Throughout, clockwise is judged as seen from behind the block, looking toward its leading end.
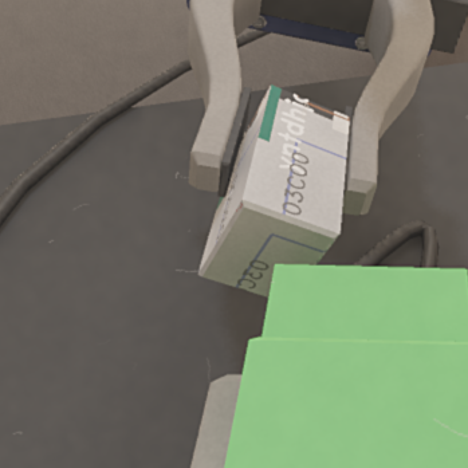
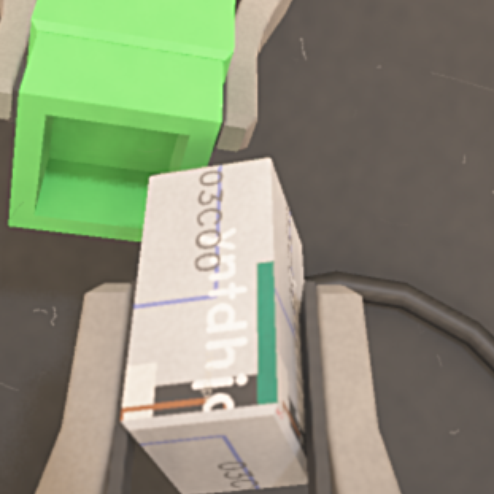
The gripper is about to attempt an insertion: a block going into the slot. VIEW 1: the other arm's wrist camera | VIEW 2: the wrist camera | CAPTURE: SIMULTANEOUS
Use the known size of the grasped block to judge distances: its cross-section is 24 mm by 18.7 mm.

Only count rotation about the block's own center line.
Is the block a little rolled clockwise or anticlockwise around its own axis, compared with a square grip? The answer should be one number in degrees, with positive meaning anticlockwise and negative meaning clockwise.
15
